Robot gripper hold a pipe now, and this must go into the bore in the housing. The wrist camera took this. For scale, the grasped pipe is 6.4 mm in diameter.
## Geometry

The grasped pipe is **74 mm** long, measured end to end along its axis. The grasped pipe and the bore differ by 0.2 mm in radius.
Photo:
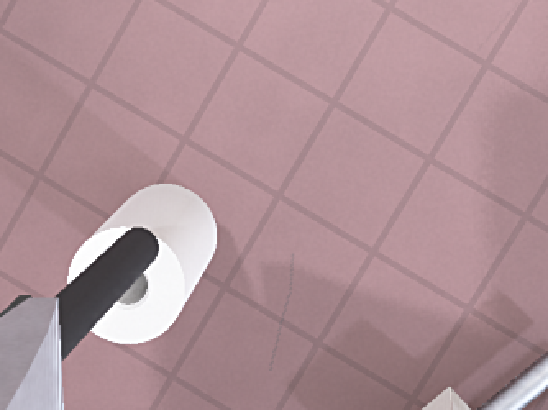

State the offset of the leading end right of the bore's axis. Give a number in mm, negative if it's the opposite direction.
4
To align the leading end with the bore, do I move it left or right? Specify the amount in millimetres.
Left, 4 mm
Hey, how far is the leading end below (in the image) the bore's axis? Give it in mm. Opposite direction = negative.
-9
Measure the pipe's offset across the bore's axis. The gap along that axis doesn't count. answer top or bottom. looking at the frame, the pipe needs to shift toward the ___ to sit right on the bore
bottom
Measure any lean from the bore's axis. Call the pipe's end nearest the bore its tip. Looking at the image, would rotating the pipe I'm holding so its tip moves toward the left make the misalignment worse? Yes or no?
No
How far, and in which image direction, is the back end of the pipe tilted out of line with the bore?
3° to the left
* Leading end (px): [139, 247]
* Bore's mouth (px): [126, 285]
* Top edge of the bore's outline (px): [125, 265]
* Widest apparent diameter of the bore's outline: 42 px
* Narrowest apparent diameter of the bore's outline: 40 px
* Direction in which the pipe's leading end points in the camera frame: [0.13, -0.06, 0.99]
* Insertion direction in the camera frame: [0.07, -0.06, 1.00]
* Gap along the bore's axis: 6 mm
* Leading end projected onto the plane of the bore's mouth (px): [149, 234]
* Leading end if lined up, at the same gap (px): [115, 300]
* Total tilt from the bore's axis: 3°
